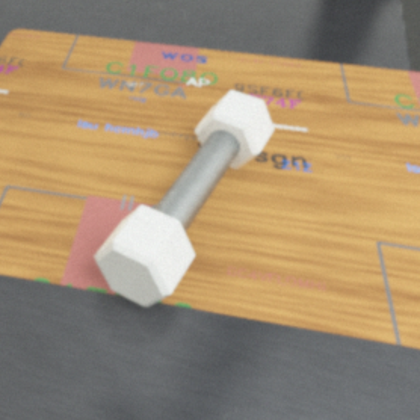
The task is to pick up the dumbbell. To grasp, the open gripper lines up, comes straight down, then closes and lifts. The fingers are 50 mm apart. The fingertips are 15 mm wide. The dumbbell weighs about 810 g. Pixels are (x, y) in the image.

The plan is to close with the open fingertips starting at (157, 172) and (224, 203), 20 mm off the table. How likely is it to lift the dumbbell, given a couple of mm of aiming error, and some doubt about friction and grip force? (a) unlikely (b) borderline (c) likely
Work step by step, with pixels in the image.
Way in: clear.
The fingers overlap it by 14 mm from their tips.
Width at the pads: 24 mm
Once gripped, the pads press on it head-on.
Weight: about 810 g
Center of mass: (194, 185), 2 mm horizontally from the middle of where it's gripped
The pads can hold that.
Answer: c
